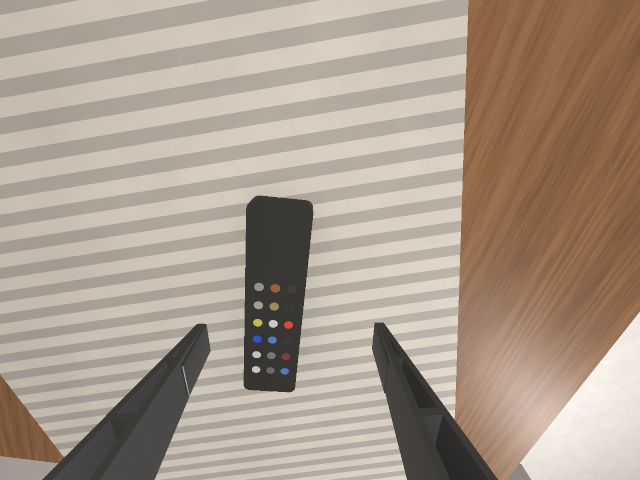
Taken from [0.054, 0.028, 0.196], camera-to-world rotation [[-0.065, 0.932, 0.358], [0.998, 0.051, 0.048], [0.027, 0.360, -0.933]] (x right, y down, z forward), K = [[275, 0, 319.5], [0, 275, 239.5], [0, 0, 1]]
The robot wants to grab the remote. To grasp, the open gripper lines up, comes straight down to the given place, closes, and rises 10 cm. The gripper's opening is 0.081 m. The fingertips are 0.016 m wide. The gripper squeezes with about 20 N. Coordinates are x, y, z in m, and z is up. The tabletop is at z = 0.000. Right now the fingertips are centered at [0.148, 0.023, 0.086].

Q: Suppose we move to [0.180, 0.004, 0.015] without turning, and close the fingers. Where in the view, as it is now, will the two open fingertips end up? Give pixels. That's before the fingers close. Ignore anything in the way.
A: [219, 306] and [324, 305]

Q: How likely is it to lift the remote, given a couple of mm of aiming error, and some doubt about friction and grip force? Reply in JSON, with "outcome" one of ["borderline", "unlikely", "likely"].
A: {"outcome": "likely"}
